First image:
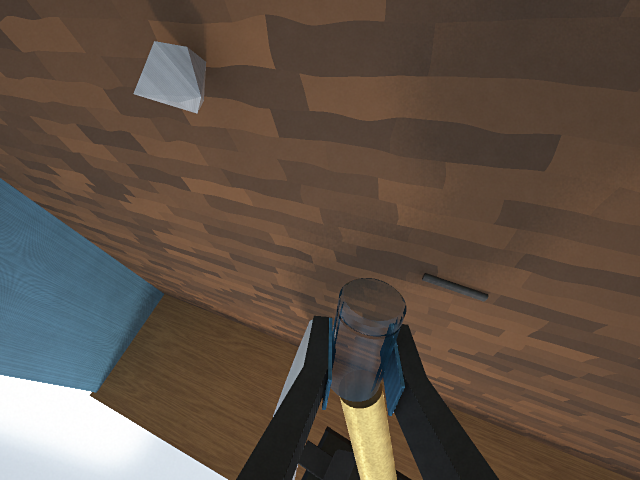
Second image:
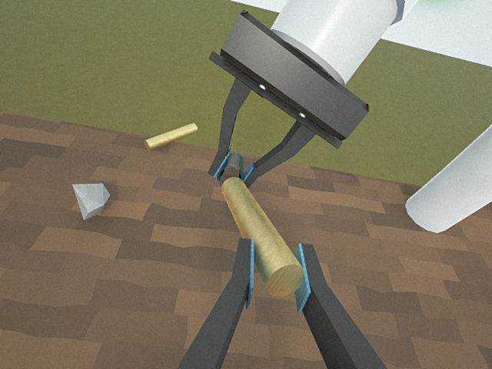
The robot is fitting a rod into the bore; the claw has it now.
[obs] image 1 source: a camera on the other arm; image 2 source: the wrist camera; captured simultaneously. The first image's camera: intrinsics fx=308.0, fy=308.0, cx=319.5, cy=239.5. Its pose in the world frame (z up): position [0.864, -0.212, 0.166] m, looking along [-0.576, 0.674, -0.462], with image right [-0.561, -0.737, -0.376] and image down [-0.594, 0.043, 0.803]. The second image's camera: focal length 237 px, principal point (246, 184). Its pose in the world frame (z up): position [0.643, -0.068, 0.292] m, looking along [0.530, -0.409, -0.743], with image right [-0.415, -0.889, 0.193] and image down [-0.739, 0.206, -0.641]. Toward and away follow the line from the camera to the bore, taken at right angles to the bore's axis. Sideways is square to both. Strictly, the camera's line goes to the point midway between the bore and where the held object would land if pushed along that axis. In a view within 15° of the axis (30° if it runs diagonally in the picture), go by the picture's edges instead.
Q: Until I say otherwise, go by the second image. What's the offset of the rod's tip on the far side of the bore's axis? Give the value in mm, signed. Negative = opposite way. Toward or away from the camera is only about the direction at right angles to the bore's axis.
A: +3
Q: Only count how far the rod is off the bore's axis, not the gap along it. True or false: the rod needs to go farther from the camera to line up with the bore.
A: False
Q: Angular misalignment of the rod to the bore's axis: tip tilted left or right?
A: Left
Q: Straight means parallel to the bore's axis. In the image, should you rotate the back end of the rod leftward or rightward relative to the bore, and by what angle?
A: Leftward, 18.5°
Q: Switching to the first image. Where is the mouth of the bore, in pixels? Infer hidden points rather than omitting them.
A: (353, 374)
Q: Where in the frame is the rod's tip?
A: (360, 388)
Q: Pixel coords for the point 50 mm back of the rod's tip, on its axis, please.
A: (374, 457)
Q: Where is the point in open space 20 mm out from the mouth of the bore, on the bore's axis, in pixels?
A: (345, 401)
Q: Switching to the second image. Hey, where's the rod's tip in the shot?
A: (233, 187)
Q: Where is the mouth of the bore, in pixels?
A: (230, 178)
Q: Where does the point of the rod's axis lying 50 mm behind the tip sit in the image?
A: (252, 222)
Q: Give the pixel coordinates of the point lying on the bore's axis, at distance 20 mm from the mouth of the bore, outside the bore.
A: (227, 188)
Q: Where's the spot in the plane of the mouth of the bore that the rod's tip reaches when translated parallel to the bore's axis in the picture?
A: (234, 182)
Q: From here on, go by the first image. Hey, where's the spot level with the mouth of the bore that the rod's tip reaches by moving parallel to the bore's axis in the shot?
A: (364, 372)
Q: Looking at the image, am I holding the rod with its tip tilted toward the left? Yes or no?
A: Yes
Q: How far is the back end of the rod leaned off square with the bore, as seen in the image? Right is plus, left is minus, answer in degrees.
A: 18.4°
